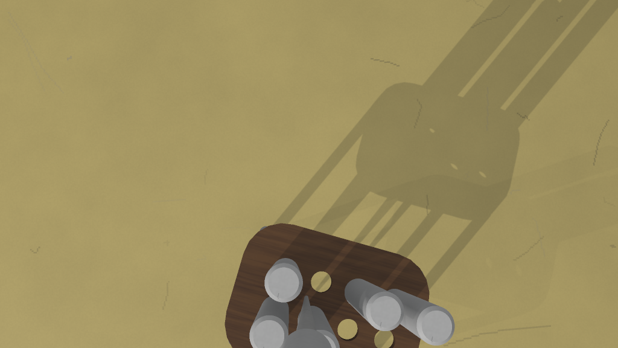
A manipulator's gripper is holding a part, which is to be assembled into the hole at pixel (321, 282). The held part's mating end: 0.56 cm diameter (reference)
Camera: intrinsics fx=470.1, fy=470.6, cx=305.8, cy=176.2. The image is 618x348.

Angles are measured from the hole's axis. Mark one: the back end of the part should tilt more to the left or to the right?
right
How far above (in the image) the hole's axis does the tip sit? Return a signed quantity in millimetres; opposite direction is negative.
-2.0
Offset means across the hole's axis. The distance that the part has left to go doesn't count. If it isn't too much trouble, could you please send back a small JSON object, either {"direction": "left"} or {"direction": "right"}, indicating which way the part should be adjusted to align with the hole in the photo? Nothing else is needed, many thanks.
{"direction": "right"}
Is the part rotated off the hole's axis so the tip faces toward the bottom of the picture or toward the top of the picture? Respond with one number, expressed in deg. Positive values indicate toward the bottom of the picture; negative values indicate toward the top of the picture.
-6
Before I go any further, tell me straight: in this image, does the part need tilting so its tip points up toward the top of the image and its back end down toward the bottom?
No
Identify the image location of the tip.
(306, 297)
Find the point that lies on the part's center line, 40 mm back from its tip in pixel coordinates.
(306, 339)
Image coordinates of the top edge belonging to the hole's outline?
(321, 271)
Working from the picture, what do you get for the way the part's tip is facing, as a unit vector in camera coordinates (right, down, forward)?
[0.00, 0.05, 1.00]
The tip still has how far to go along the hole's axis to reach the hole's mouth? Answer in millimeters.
Hard to tell when looking along the axis: probably 17 to 35 mm. A look from the side would settle it.
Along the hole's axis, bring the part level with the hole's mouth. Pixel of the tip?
(303, 288)
